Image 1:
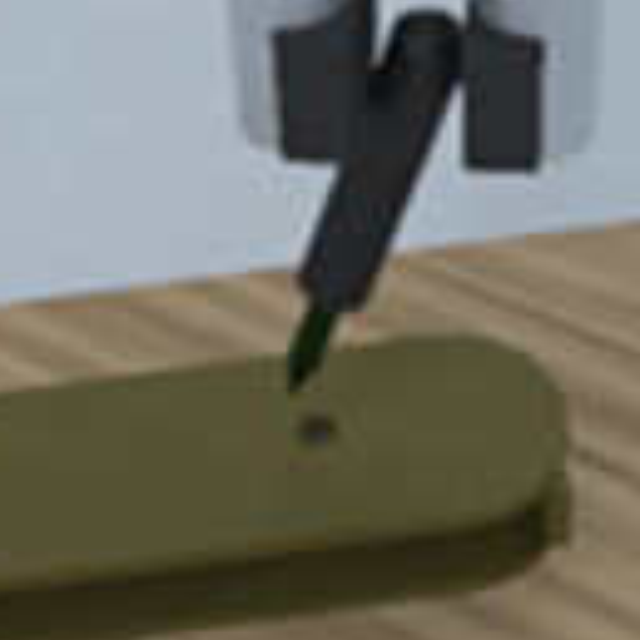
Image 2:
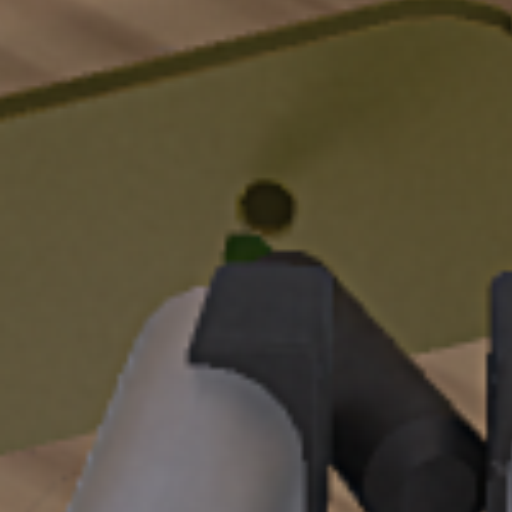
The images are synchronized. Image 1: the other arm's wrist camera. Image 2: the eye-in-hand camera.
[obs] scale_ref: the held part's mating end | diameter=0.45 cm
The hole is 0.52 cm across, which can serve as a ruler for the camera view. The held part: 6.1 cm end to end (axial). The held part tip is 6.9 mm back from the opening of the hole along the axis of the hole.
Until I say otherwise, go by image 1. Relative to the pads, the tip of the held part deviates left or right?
left
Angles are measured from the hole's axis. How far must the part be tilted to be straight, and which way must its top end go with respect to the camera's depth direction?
4 degrees, top end away from the camera
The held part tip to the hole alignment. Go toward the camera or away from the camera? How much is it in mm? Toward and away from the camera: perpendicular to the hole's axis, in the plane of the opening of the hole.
0 mm
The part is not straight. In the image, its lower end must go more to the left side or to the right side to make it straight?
right
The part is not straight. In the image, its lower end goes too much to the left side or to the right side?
left
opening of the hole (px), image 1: [316, 428]
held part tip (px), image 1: [290, 393]
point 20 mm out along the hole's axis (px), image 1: [308, 314]
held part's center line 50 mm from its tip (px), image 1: [407, 99]
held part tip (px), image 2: [230, 237]
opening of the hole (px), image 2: [266, 209]
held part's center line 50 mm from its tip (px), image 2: [389, 433]
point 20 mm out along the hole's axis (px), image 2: [249, 272]
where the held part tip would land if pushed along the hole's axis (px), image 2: [236, 216]
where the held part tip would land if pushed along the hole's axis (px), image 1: [293, 431]
